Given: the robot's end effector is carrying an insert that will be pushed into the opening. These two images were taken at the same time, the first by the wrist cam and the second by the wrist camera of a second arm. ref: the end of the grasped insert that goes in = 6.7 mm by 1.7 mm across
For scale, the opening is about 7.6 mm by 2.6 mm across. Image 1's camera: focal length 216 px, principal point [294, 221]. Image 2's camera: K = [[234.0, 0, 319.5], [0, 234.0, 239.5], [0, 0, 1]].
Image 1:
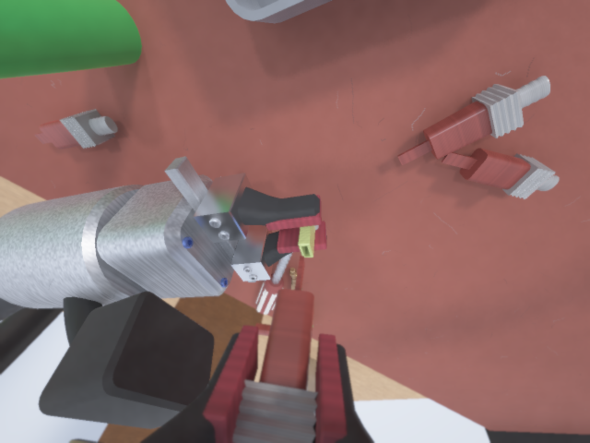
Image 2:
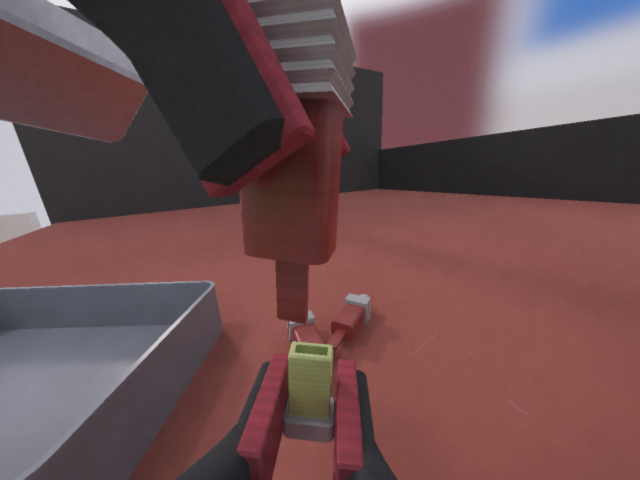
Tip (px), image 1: [302, 260]
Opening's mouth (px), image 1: [305, 251]
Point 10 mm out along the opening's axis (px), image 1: [304, 271]
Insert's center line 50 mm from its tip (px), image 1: [278, 431]
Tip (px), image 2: [292, 319]
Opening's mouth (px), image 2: [311, 349]
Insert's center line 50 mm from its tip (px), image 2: [290, 50]
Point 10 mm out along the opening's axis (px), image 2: [312, 312]
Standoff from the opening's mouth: 7.7 mm
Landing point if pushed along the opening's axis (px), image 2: [292, 347]
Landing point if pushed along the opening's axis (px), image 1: [304, 245]
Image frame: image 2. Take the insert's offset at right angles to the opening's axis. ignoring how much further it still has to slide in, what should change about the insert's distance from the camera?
make it closer
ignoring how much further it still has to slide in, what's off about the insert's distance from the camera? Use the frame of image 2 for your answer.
it's too far
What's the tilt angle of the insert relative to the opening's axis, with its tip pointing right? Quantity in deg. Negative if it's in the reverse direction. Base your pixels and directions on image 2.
0
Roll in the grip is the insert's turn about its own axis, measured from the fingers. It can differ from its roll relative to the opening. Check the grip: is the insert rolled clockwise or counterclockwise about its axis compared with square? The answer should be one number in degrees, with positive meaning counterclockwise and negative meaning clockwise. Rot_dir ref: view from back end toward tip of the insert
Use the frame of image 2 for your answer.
+3
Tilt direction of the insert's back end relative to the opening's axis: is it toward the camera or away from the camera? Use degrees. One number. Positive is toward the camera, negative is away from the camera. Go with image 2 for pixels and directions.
+2
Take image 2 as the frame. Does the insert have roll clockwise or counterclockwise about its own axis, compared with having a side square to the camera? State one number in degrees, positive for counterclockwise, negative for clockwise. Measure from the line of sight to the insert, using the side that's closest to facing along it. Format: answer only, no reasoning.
-22
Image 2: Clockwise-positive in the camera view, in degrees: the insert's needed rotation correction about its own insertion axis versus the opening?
-10°
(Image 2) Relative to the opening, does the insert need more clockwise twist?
No.
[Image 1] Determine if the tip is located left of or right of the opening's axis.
Left
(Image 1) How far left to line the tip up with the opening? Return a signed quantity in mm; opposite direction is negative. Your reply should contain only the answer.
-1.1
